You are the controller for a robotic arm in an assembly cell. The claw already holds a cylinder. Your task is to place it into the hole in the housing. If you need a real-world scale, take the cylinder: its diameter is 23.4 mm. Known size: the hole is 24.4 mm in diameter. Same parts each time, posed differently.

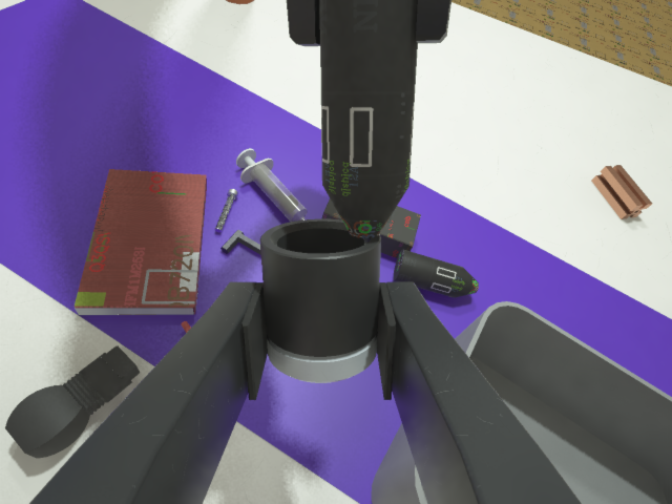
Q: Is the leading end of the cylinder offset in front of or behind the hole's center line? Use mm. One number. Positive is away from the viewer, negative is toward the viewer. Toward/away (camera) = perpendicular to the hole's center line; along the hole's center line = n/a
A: 2
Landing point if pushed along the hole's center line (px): (364, 234)
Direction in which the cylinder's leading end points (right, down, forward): [0.00, 0.93, 0.36]

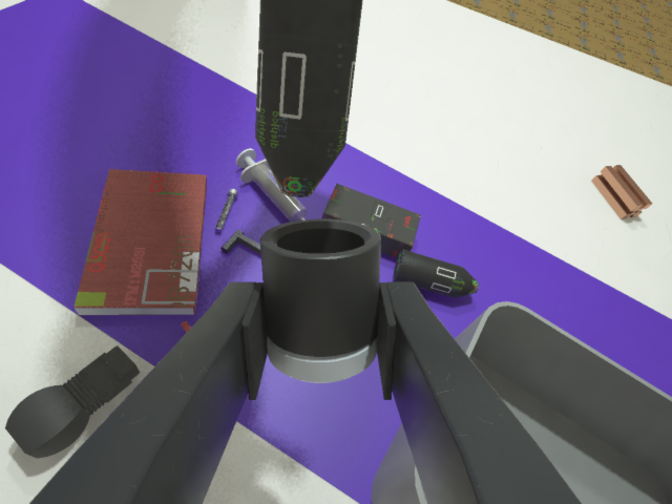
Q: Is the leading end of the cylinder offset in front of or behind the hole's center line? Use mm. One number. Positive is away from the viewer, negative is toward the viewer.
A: 2
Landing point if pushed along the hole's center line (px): (298, 233)
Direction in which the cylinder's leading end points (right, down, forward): [-0.11, 0.92, 0.39]

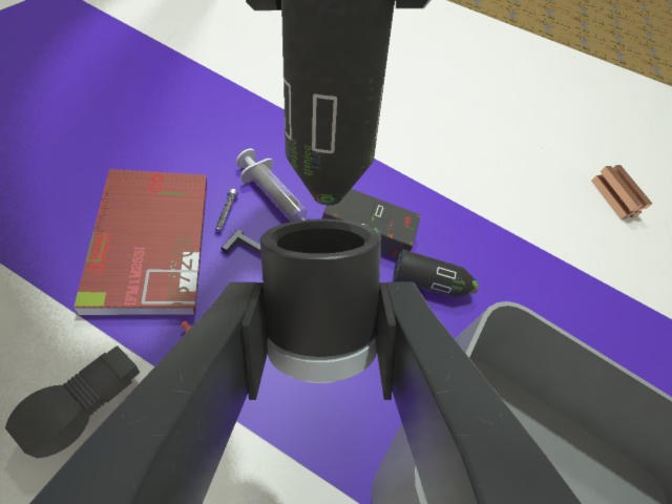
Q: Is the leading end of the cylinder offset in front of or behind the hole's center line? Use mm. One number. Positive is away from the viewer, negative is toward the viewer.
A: 7
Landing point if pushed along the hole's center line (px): (328, 228)
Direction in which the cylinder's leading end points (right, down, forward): [-0.06, 0.74, 0.67]

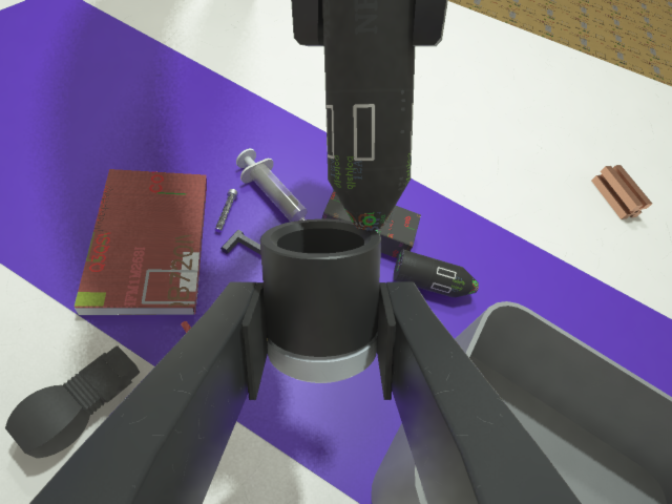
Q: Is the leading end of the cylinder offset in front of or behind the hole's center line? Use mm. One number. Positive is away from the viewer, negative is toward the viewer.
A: 8
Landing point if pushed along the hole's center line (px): (368, 227)
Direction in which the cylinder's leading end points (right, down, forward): [0.02, 0.94, 0.33]

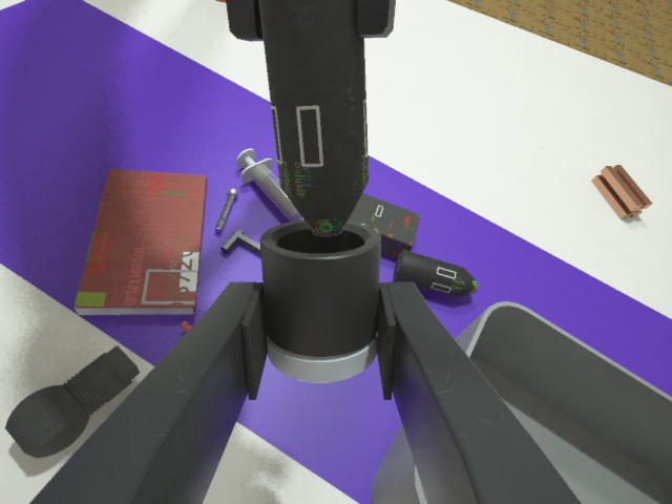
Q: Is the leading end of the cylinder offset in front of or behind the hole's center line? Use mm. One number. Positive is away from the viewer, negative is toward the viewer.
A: 0
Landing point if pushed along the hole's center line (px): (328, 235)
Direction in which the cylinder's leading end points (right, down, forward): [0.06, 0.92, 0.39]

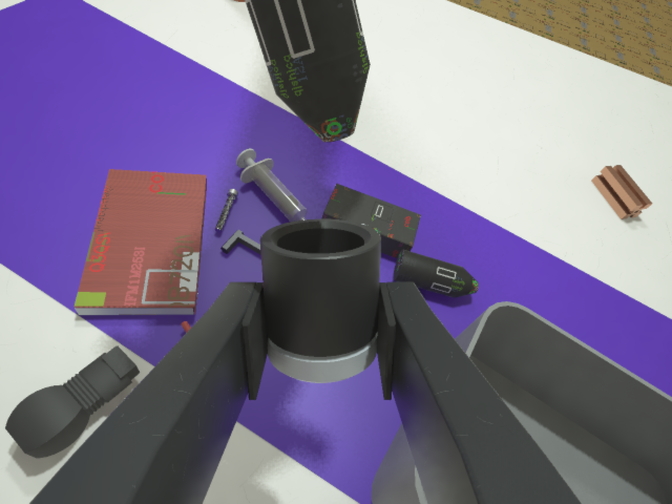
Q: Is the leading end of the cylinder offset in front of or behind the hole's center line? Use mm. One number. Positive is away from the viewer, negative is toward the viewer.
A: -1
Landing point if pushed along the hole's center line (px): (338, 237)
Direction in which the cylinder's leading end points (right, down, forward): [0.28, 0.85, 0.44]
